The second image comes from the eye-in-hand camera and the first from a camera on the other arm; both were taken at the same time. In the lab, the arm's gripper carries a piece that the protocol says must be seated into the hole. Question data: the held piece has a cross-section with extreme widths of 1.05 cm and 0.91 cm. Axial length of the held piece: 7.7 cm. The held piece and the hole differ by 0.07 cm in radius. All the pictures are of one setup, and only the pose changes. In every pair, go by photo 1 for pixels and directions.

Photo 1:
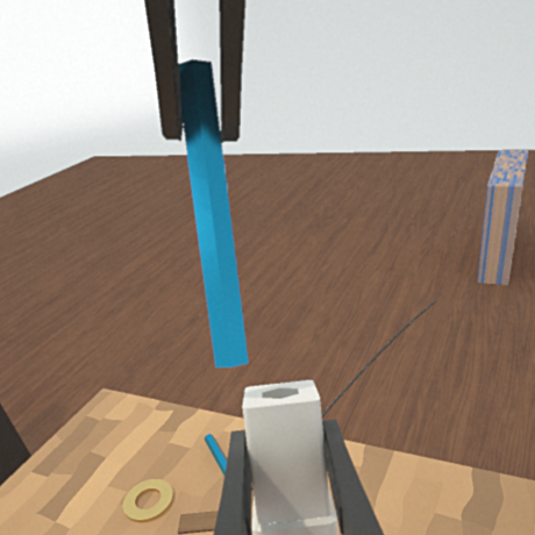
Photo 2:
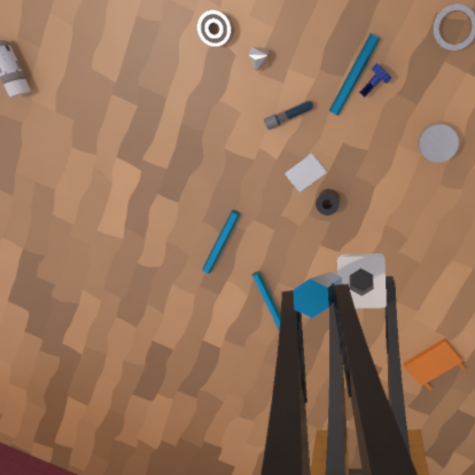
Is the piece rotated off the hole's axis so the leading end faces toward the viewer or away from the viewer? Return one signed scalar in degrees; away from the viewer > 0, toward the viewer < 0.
0
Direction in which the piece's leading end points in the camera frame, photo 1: [0.10, 0.98, 0.18]
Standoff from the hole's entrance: 10.2 mm

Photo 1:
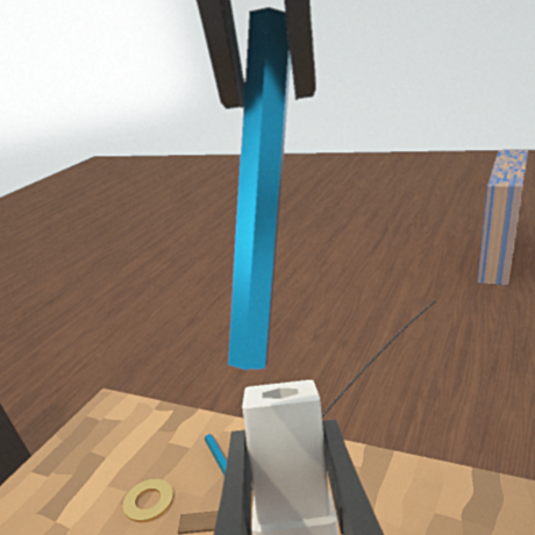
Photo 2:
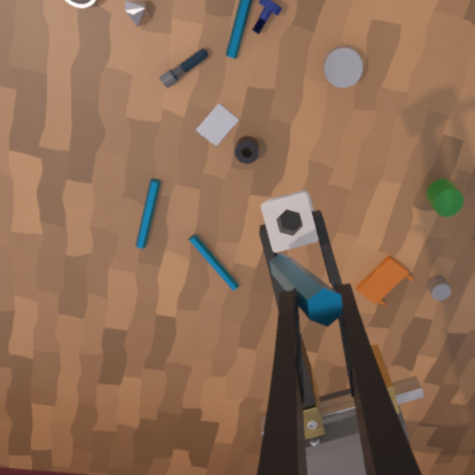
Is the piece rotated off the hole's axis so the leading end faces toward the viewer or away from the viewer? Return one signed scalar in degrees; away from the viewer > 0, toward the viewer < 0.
4
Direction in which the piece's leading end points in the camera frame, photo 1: [-0.08, 0.97, 0.23]
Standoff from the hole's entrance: 12.7 mm

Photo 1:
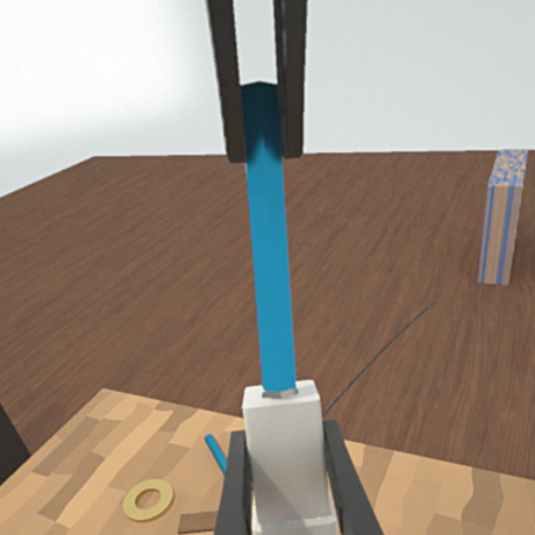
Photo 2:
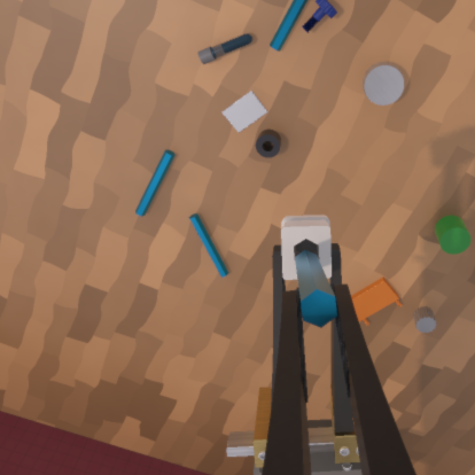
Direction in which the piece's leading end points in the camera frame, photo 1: [0.06, 0.98, 0.18]
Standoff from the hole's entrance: 2.7 mm

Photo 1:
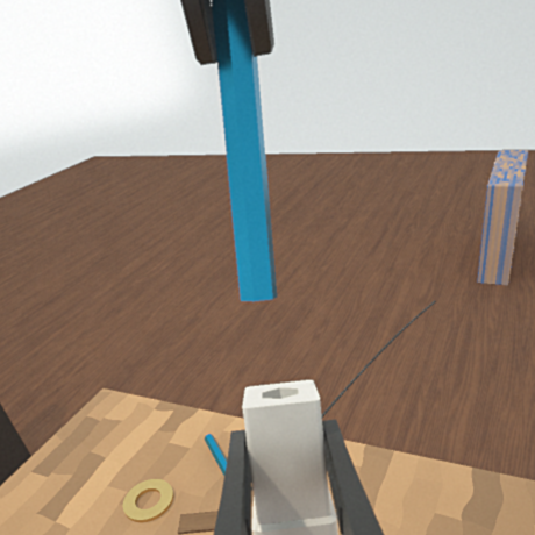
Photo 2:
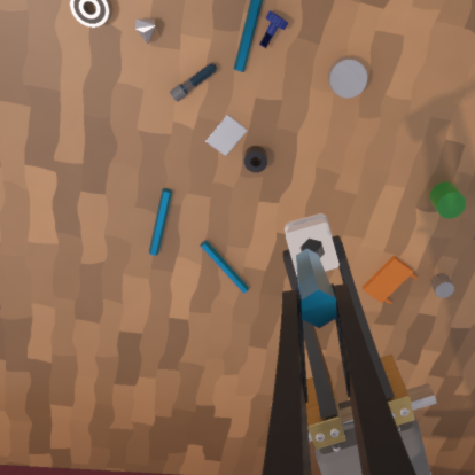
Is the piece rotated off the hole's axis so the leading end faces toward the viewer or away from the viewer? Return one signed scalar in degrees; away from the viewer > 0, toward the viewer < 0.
1
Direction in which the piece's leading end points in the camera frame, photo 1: [0.08, 0.98, 0.20]
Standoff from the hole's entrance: 27.3 mm

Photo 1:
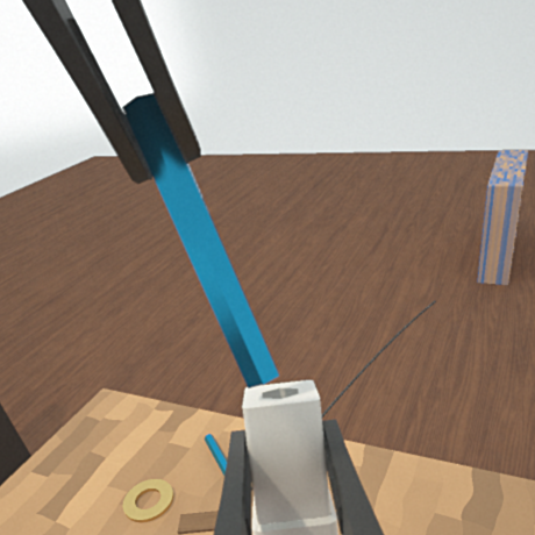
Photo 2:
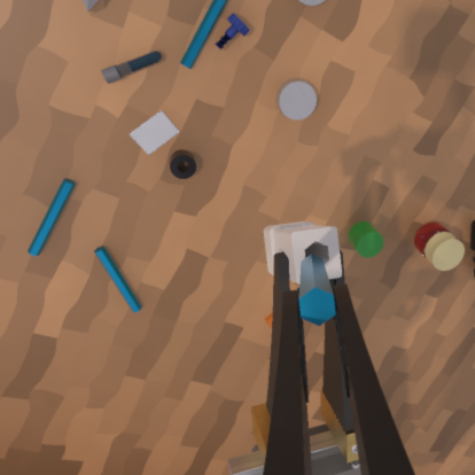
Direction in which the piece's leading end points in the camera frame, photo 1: [0.39, 0.90, 0.18]
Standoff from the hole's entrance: 5.2 mm

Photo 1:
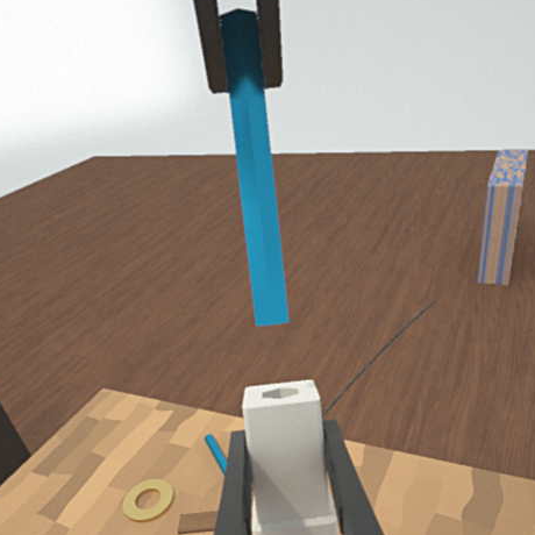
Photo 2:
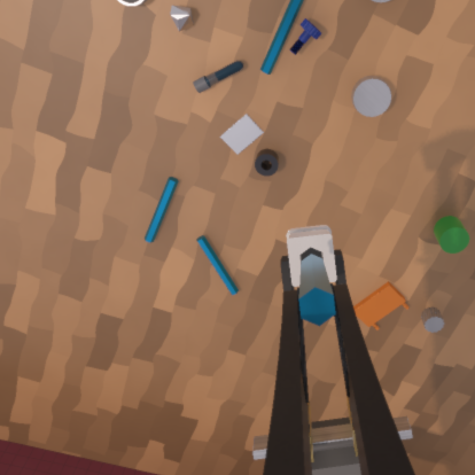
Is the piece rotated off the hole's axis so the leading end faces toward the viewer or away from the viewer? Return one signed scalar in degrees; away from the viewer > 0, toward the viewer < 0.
0
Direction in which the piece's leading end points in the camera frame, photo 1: [0.10, 0.98, 0.18]
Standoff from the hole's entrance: 20.4 mm
